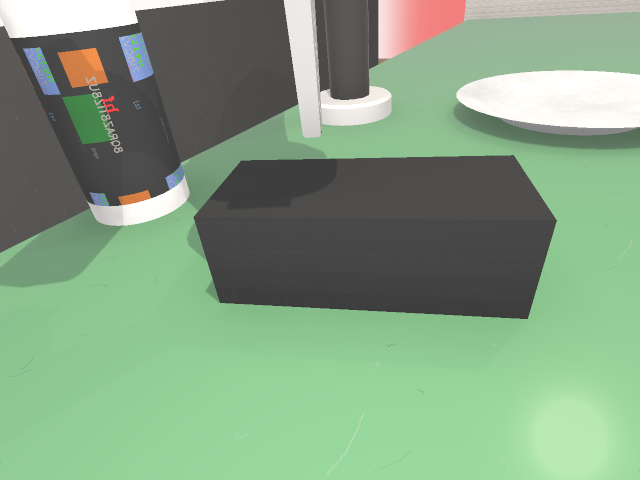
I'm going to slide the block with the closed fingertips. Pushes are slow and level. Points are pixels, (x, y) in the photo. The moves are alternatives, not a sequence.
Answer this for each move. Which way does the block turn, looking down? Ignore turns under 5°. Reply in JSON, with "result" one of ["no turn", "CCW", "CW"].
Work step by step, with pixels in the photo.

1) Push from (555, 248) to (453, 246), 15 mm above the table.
Center of mass: (365, 229)
Looking along the push, its line passes 1 mm right of the center of mass.
That leaves almost no lever to turn it.
Answer: {"result": "no turn"}

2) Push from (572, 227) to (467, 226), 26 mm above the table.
Center of mass: (365, 229)
Looking along the push, its line passes 1 mm right of the center of mass.
That leaves almost no lever to turn it.
Answer: {"result": "no turn"}

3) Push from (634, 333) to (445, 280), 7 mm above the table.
Center of mass: (365, 229)
The line of the push goes through the center of mass.
That leaves almost no lever to turn it.
Answer: {"result": "no turn"}

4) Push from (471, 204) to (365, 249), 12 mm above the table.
Center of mass: (365, 229)
The line of the push goes through the center of mass.
The fingertip meets that side 51° from head-on, so it slides along it, and the force ends up left of the center of mass.
That turns it clockwise.
Answer: {"result": "CW"}

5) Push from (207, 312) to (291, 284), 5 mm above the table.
Center of mass: (365, 229)
The line of the push goes through the center of mass.
The fingertip meets that side 58° from head-on, so it slides along it, and the force ends up left of the center of mass.
That turns it clockwise.
Answer: {"result": "CW"}

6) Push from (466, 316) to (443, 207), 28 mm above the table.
Center of mass: (365, 229)
Looking along the push, its line passes 37 mm right of the center of mass.
Pushing on the right turns it counterclockwise.
Answer: {"result": "CCW"}

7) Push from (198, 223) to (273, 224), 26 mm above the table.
Center of mass: (365, 229)
Looking along the push, its line passes 1 mm left of the center of mass.
That leaves almost no lever to turn it.
Answer: {"result": "no turn"}
